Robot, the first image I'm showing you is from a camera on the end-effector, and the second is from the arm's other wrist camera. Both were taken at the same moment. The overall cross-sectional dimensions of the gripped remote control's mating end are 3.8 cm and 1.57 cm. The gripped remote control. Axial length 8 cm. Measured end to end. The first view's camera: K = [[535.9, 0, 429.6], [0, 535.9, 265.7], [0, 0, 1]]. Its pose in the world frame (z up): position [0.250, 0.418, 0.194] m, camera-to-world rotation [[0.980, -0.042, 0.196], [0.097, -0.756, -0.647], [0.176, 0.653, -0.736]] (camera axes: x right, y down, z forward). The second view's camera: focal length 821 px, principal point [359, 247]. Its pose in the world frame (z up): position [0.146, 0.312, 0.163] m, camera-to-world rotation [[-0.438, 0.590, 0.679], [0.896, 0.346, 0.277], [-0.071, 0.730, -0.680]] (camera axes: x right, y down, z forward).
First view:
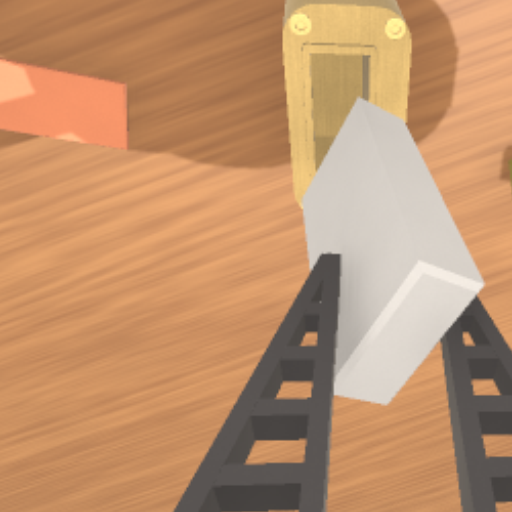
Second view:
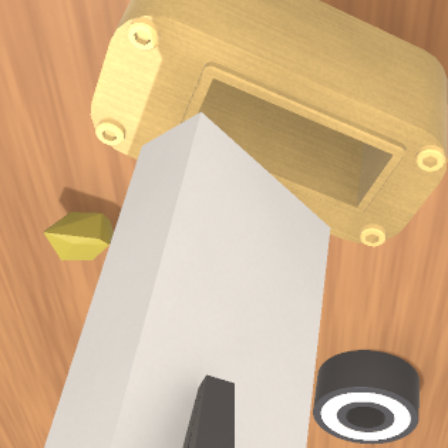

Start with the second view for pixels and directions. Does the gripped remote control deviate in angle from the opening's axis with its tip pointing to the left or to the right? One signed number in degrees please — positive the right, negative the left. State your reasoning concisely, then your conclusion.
Tip at [241, 183]
30 mm back along its center line: [215, 307]
If it were straight, that would be at [212, 300]
The difference has a component of 4.7 px to the right
At about 5.77 px/mm, that's 4.7 / 5.77 = 0.8 mm
Its rear end leans asin(0.8 / 30) = 2° that way, so its tip points to the left
Final answer: -2
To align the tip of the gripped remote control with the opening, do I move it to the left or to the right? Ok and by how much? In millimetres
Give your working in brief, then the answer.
Tip at [241, 183], opening at [289, 147]
Gap along the axis ≈ 13.3 mm
Pushed straight in, it lands at [252, 140]
Its miss has a component of 37.8 px to the left
Scale that way ≈ 4.79 px/mm
Offset = 37.8 / 4.79 = 7.9 mm
Final answer: 7.9 mm right
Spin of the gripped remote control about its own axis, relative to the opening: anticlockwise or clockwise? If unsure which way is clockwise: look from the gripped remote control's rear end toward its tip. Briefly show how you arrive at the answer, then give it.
Across its tip, its midline runs from [177, 128] to [297, 231]
Matched to the opening, that would run from [155, 152] to [322, 212]
So it's rolled about 28° clockwise
Final answer: Clockwise
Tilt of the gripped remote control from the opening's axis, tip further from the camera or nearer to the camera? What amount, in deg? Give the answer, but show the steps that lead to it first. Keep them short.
If it were straight, the gripped remote control would be seen about 44° from end-on
It's seen about 48° from end-on
Its rear end leans 48 - 44 = 4° further from the camera, so its tip points nearer to the camera
Final answer: 4° nearer
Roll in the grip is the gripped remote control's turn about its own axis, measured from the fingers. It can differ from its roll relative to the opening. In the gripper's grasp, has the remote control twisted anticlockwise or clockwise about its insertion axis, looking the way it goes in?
Clockwise
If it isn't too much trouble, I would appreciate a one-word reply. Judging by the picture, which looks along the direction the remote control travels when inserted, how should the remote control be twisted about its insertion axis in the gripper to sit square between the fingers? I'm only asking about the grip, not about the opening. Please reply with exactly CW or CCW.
CCW
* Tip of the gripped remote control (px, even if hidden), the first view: [350, 158]
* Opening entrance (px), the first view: [340, 117]
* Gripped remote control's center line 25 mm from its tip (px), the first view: [362, 200]
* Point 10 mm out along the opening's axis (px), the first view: [342, 131]
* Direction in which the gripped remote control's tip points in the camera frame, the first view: [-0.24, -0.62, 0.75]
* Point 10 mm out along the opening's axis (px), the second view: [283, 179]
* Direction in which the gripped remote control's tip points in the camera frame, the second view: [0.06, -0.78, 0.62]
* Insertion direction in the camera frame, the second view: [0.07, -0.73, 0.68]
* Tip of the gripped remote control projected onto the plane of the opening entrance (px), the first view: [348, 138]
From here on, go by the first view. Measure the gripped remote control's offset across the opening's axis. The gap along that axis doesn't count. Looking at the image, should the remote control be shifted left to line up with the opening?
Yes
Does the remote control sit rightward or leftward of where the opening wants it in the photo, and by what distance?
Rightward, 1.5 mm
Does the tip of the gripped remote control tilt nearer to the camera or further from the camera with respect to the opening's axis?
Further
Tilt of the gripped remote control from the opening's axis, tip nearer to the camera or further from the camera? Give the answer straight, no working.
Further
